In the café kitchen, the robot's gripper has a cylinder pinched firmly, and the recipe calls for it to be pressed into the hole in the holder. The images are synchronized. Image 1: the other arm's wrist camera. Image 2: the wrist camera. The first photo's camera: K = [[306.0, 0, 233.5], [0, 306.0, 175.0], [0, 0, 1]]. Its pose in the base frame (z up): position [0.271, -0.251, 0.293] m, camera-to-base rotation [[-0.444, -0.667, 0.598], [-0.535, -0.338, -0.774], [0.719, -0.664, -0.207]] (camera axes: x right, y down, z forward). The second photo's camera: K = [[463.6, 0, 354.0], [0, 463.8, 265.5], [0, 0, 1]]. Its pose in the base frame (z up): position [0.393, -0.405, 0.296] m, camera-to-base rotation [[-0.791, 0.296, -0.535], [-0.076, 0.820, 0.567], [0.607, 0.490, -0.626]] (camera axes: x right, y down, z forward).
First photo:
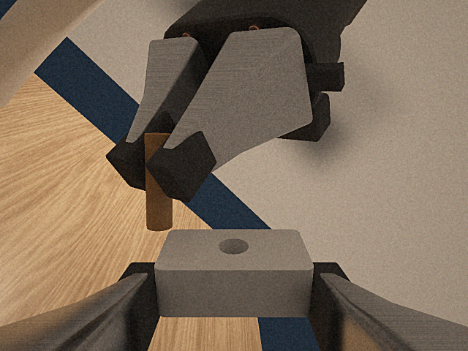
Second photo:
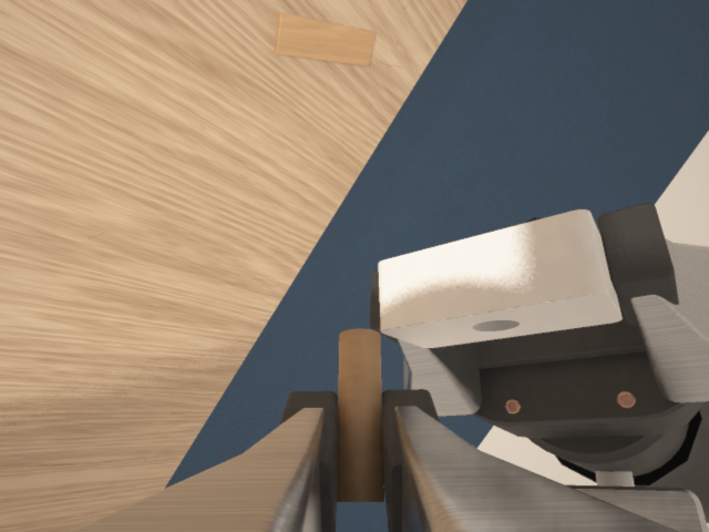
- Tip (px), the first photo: (159, 226)
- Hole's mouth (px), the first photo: (233, 246)
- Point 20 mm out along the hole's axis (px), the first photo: (233, 189)
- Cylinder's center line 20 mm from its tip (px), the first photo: (158, 174)
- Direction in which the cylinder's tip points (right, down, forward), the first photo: [-0.04, 0.98, 0.21]
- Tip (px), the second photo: (359, 335)
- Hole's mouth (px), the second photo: (495, 326)
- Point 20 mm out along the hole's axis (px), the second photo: (507, 420)
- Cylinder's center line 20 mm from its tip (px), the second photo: (360, 426)
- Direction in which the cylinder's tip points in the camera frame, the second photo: [0.00, -0.89, 0.46]
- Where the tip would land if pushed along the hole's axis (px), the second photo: (359, 332)
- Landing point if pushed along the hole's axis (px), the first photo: (159, 227)

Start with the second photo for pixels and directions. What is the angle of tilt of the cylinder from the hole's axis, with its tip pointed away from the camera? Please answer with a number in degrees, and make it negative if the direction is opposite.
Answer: 6

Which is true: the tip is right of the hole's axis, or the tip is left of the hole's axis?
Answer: Left
